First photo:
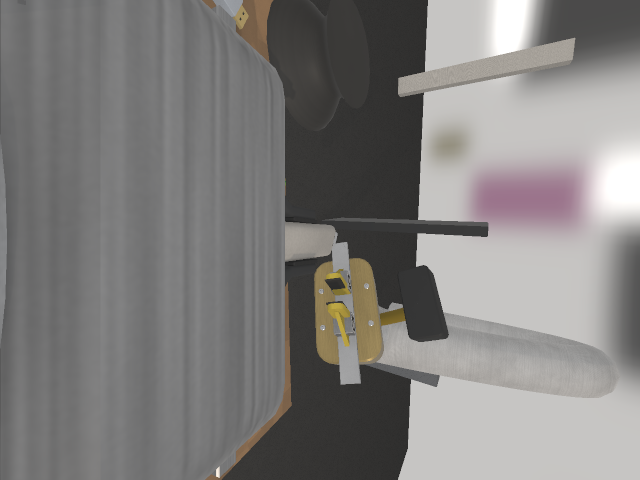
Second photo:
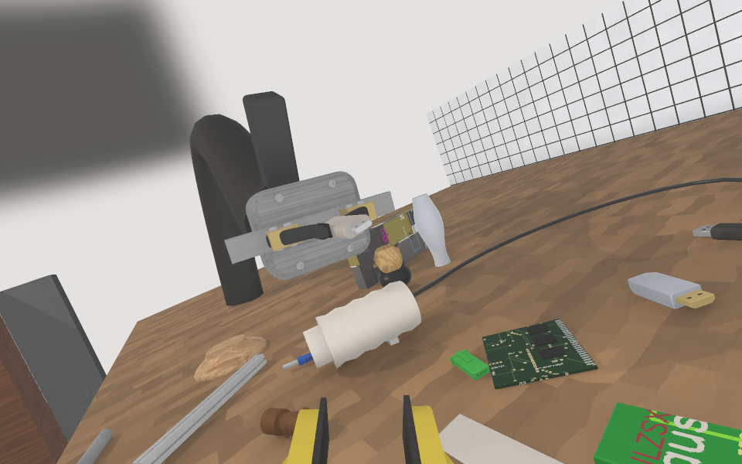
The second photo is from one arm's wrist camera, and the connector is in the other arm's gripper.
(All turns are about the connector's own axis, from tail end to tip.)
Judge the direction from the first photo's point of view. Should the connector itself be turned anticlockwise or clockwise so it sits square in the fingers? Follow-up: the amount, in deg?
15 degrees anticlockwise

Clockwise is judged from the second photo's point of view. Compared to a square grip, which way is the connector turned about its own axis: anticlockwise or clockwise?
anticlockwise
